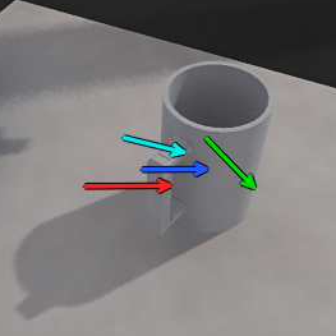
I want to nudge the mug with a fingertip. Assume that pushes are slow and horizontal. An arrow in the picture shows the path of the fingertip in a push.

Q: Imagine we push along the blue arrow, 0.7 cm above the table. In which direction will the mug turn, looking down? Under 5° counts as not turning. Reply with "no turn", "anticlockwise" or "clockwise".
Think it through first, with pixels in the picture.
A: The push goes from [142, 169] to [205, 169].
In the picture, it goes mostly right.
The center of mass is at [205, 161]. Projected to the push's height, it's at [201, 195].
The push's line passes above the center of mass.
Pushing right, above the center of mass, turns it clockwise.
Answer: clockwise
